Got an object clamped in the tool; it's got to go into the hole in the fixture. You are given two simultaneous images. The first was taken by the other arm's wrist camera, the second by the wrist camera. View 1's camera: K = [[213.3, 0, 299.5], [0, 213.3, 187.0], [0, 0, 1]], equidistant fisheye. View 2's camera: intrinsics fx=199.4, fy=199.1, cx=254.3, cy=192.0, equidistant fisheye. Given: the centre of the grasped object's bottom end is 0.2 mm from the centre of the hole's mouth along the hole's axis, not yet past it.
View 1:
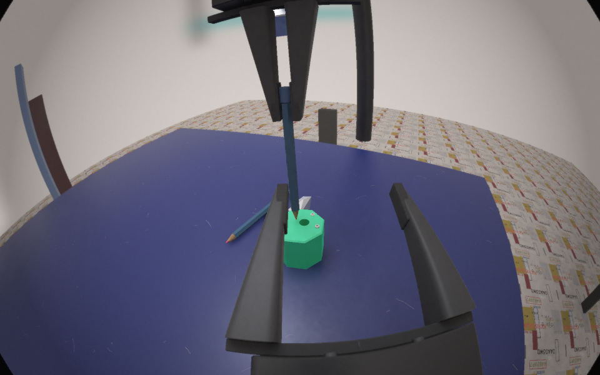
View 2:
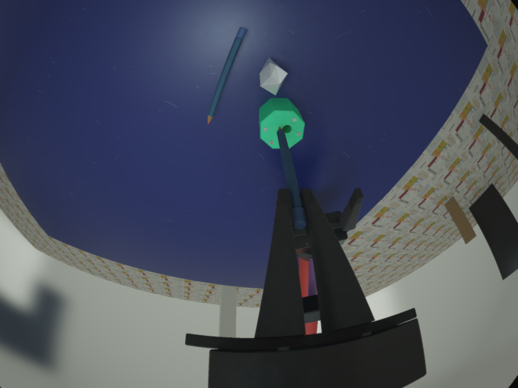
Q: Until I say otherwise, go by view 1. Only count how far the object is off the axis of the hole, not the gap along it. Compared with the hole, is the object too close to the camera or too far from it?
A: Too far

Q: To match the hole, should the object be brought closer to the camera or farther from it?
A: Closer

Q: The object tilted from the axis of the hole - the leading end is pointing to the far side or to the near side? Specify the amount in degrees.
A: near side, 0.6°

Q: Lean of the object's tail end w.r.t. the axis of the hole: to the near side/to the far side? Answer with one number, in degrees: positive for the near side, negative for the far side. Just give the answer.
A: -0.6

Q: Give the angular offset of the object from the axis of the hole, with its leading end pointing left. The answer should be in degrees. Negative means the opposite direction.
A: -0.3
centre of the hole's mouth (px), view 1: [304, 222]
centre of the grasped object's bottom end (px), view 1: [296, 219]
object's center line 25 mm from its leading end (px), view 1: [294, 199]
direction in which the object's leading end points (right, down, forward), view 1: [0.06, 0.85, 0.53]
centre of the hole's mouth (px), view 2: [287, 129]
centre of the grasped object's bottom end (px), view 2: [279, 126]
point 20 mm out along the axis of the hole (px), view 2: [289, 138]
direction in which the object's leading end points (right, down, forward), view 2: [-0.01, -0.72, 0.70]
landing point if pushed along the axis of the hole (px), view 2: [279, 126]
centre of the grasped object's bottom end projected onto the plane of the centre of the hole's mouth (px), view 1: [296, 219]

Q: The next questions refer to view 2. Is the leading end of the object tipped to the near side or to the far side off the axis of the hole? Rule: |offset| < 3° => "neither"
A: neither
